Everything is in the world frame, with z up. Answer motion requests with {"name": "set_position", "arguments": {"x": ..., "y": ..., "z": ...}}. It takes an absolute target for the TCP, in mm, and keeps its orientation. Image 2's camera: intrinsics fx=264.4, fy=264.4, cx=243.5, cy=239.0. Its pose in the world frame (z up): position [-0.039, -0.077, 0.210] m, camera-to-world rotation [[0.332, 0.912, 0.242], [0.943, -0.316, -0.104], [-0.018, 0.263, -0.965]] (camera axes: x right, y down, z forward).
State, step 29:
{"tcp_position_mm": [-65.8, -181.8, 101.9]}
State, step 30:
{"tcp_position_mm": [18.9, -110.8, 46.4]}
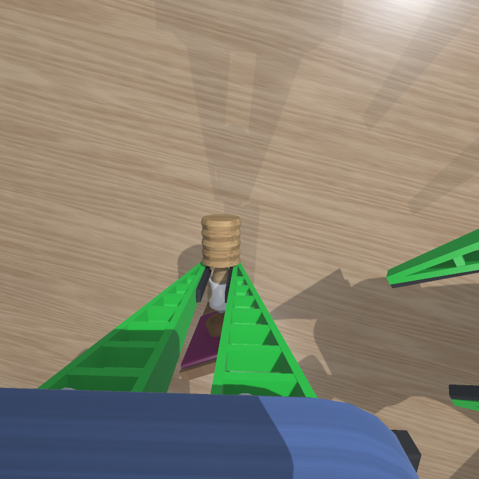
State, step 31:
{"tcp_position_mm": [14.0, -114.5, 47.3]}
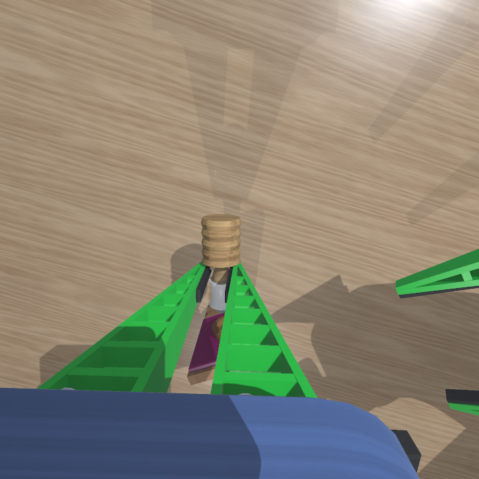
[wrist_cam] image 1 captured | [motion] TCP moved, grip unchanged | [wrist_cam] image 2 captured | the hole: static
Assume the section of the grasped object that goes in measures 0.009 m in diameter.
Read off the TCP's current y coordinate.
-114.5
